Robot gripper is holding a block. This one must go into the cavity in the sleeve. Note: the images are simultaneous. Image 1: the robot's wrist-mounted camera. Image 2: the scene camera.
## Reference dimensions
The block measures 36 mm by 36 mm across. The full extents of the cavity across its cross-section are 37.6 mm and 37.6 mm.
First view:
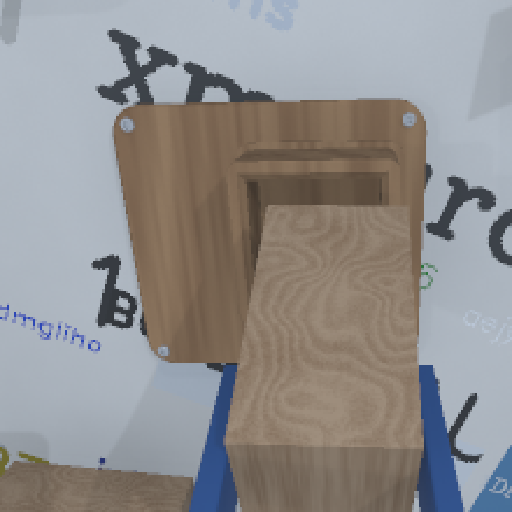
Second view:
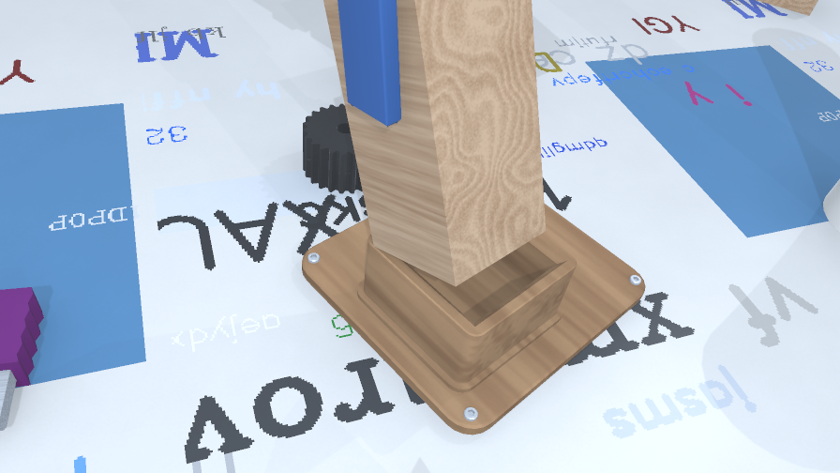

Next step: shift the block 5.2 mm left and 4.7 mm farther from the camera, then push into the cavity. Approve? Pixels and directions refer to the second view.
Not yet. That move goes the wrong way. Tilt the block's back end 18° right and 13° closer to the camera, pivoting on its leading end. Shift the block 5.2 mm right and 4.7 mm farther from the camera. Then push it straight in.

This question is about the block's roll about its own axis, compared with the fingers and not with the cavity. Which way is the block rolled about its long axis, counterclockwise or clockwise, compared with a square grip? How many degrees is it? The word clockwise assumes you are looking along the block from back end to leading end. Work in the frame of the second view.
0°
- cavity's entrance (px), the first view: [315, 247]
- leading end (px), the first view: [337, 260]
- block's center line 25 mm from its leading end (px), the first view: [334, 324]
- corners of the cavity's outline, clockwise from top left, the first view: [244, 181], [381, 179], [380, 308], [255, 309]
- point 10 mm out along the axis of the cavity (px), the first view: [312, 257]
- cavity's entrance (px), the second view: [473, 249]
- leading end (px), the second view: [458, 239]
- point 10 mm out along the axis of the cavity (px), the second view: [479, 226]
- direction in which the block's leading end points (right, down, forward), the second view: [0.14, 0.87, 0.48]
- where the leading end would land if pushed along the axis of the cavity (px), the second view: [454, 256]
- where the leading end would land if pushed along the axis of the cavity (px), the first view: [338, 252]
